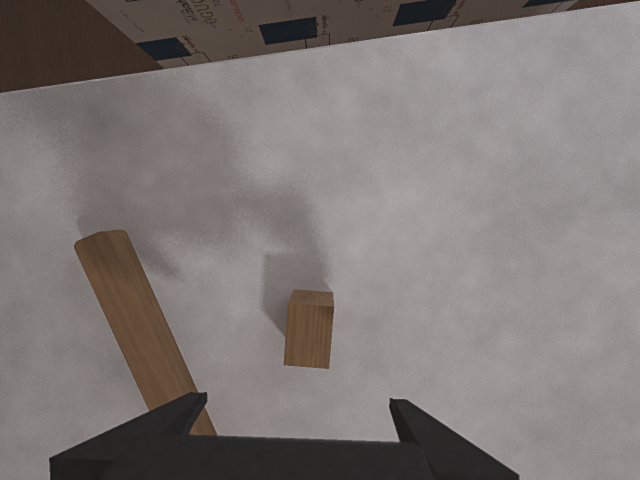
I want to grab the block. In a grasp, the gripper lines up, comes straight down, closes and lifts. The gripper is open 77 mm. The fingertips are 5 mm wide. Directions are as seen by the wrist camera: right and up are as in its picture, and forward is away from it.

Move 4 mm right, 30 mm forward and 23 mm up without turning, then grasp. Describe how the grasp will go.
It's held firmly, and lifts cleanly.
